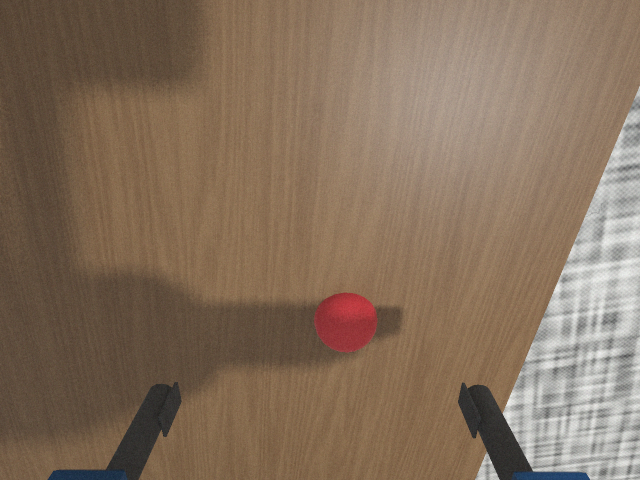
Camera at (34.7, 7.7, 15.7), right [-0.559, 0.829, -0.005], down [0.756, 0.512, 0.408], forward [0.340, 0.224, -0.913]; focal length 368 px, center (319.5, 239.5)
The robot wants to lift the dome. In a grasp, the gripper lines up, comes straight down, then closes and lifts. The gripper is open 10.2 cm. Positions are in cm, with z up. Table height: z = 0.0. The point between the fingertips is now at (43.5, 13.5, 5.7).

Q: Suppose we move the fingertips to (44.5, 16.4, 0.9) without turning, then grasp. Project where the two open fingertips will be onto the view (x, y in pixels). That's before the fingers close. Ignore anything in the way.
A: (255, 353) and (455, 354)

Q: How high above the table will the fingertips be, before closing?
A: 0.9 cm

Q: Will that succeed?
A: No.

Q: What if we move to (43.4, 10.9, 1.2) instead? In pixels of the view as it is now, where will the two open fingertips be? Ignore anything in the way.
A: (163, 289) and (386, 289)

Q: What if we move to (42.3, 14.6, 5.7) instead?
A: (220, 383) and (503, 384)

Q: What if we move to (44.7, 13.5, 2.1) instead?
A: (196, 346) and (416, 347)

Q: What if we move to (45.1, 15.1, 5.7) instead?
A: (199, 432) and (462, 433)
